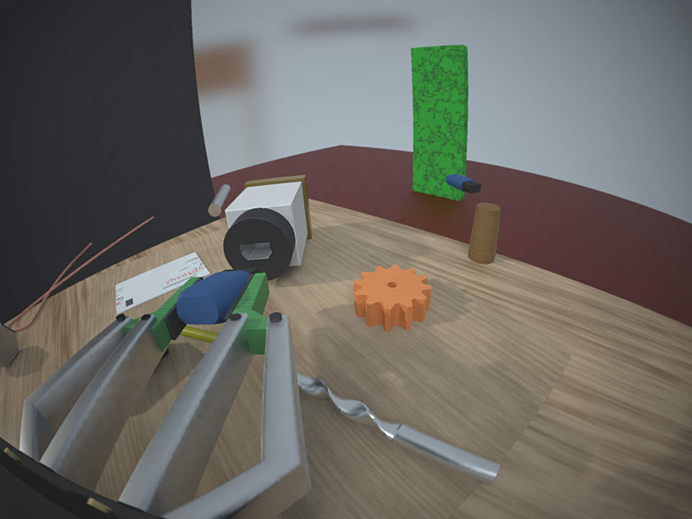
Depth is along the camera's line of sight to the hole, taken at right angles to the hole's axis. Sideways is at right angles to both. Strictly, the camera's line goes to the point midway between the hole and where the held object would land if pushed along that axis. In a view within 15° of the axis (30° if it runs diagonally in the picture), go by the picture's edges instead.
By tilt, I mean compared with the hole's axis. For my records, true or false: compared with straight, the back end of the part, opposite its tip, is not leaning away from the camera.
True
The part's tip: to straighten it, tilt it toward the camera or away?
Toward, by 15°.
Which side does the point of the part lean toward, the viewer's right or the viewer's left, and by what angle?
The viewer's right, 12°
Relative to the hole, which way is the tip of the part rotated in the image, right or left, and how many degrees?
Right, 12 degrees
